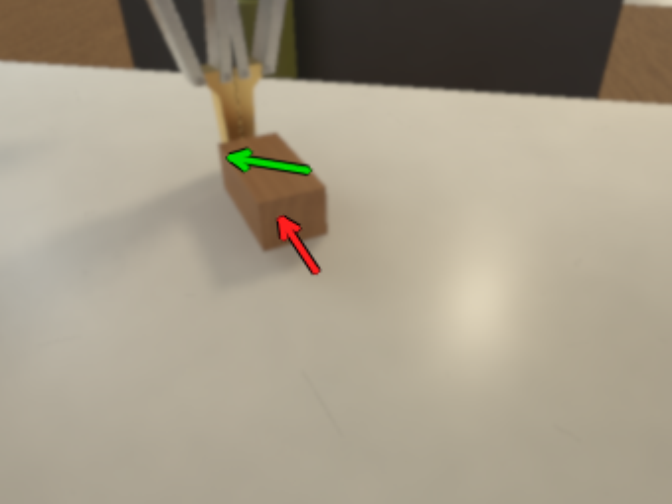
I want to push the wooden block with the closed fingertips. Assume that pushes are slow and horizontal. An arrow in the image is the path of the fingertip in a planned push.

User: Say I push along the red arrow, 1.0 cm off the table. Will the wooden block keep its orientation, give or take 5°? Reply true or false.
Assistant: true
